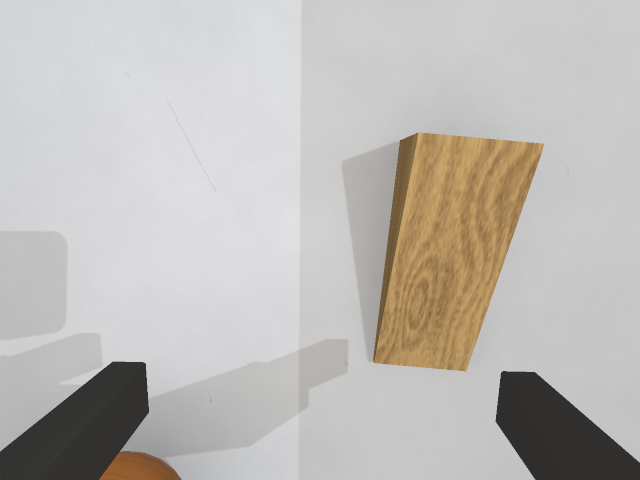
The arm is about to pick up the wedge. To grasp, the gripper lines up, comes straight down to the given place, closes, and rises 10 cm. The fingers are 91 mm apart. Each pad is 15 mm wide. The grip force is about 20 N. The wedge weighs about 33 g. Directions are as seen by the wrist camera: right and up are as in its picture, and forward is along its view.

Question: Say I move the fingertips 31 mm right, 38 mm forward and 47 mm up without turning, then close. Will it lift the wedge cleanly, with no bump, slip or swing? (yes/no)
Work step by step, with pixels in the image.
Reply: Open fingertips: (281, 217) and (534, 222)
Their height above the table: 12 mm
Way in: clear.
The fingers overlap it by 11 mm from their tips.
Width at the pads: 38 mm
Once gripped, the pads press on it head-on.
Weight: about 33 g
Center of mass: (445, 234), 6 mm horizontally from the middle of where it's gripped
The pads can hold that.
Answer: yes
